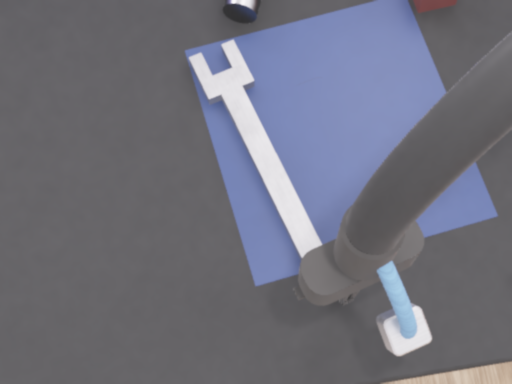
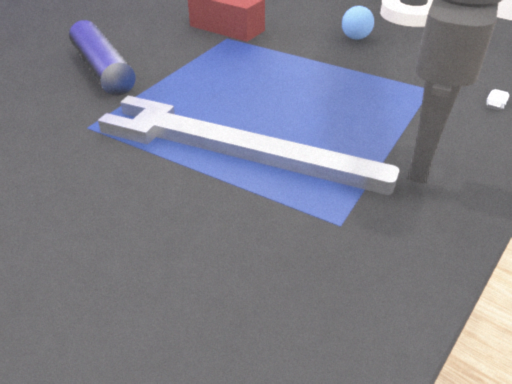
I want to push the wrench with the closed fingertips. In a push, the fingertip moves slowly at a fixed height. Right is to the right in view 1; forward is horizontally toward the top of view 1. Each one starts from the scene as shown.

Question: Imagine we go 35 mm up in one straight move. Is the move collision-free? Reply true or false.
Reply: true

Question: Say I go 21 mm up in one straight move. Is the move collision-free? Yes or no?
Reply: Yes

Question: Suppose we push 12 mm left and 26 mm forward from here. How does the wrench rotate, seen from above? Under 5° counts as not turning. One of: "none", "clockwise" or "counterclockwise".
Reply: none
